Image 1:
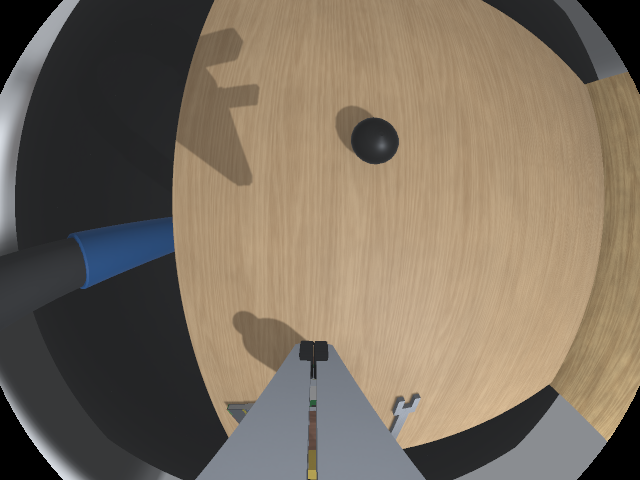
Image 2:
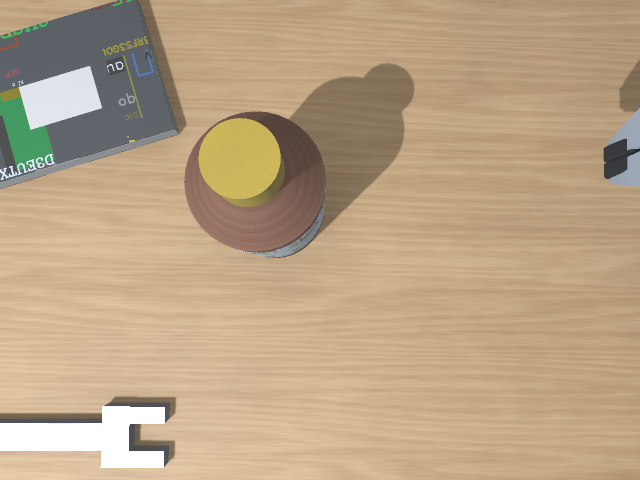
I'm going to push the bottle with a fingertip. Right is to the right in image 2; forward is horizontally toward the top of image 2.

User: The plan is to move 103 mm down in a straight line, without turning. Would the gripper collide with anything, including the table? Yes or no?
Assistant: No
